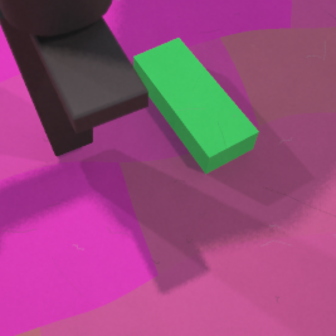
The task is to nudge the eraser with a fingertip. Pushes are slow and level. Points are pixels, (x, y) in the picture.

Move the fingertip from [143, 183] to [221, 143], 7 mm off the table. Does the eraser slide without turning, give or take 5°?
No
